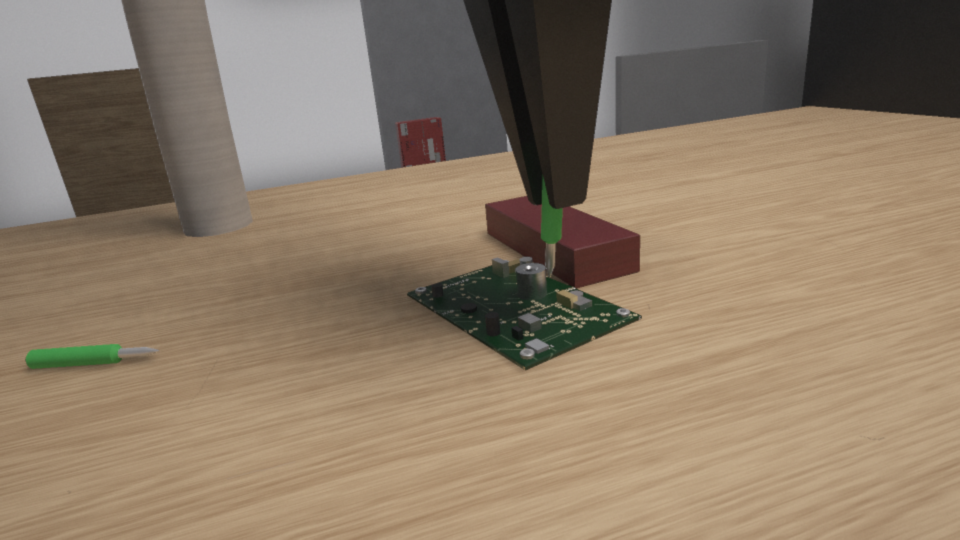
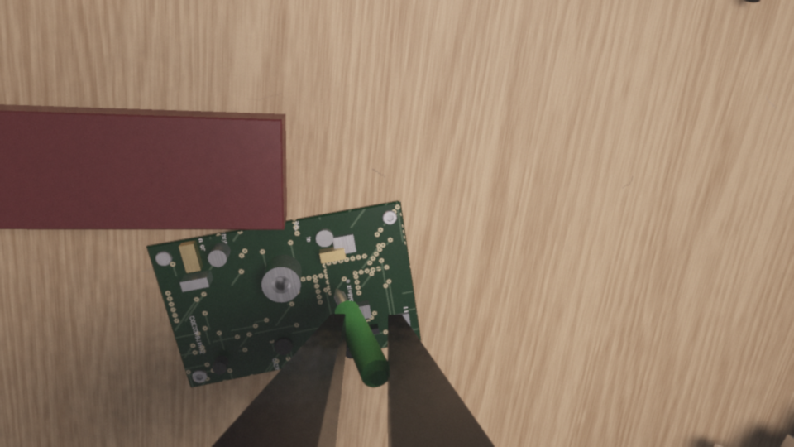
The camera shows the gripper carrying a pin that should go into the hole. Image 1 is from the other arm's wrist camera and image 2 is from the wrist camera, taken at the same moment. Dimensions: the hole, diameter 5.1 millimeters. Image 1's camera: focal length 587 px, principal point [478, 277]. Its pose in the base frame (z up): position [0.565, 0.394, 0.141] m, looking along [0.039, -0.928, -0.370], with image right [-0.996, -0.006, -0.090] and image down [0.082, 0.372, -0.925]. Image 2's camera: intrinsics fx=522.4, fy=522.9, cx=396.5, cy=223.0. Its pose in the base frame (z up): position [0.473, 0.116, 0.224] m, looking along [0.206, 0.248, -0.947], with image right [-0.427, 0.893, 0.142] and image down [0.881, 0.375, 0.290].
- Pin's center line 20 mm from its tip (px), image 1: [551, 236]
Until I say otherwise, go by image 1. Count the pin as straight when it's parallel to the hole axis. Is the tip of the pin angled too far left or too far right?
Too far left
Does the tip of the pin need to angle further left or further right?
Further right
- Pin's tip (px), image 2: [336, 289]
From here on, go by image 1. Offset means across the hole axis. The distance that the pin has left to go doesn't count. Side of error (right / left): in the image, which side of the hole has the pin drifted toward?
Right
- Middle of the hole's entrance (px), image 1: [530, 268]
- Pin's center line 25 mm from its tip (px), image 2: [350, 319]
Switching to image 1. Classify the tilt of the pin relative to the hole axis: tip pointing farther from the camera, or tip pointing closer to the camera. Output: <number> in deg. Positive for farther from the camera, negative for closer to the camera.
7.9
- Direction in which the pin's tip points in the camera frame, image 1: [0.03, 0.87, 0.50]
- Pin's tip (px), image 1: [549, 277]
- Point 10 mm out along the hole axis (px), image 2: [279, 296]
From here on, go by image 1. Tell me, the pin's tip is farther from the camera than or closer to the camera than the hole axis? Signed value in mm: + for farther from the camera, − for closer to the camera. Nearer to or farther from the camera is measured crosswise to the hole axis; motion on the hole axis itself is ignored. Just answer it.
-18.6
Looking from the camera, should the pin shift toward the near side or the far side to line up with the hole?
Far side
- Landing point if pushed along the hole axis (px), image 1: [549, 282]
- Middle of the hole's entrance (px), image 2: [281, 284]
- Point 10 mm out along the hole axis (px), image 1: [529, 248]
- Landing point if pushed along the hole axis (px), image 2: [336, 286]
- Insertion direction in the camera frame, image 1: [0.09, 0.92, 0.37]
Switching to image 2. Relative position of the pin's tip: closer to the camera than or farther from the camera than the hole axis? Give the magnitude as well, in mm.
0.1 mm farther
